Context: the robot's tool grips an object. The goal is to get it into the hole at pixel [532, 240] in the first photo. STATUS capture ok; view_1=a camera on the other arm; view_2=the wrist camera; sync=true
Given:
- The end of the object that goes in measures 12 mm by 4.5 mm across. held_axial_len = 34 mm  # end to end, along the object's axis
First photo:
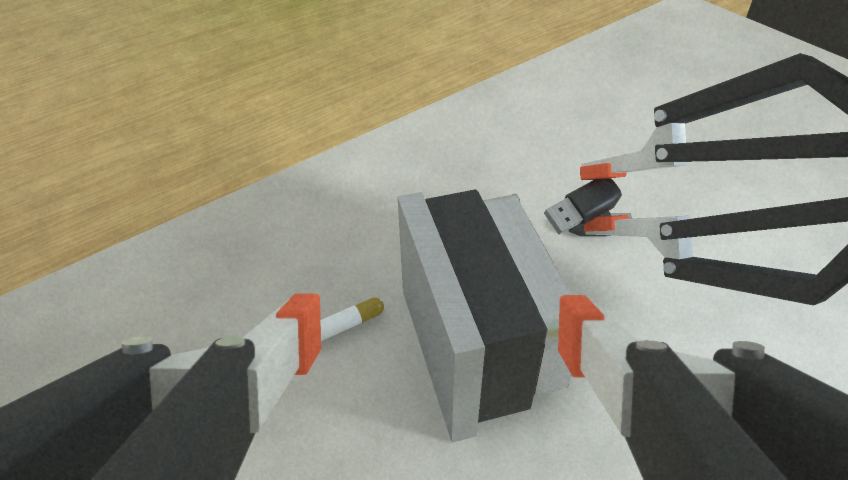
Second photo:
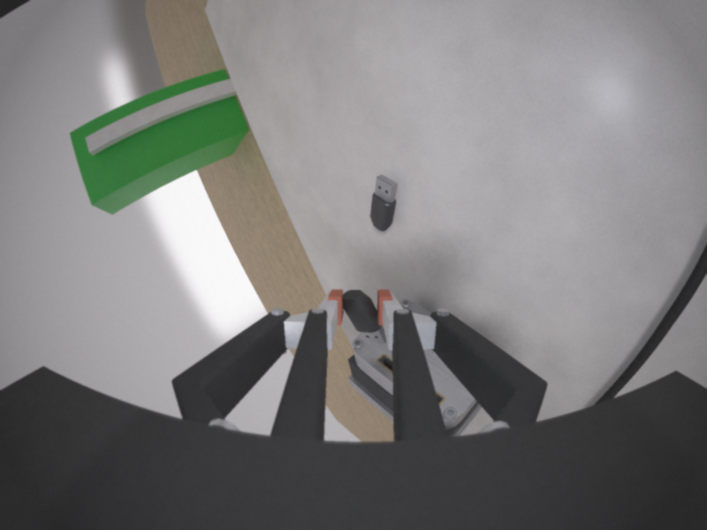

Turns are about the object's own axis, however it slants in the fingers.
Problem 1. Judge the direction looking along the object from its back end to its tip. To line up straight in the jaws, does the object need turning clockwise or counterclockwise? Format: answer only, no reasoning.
Counterclockwise

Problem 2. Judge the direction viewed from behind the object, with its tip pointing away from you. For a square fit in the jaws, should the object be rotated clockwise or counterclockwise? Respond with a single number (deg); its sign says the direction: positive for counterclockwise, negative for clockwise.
24

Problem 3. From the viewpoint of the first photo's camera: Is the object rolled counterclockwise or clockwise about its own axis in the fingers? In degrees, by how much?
Counterclockwise, 24 degrees

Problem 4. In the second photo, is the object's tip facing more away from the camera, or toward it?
Away
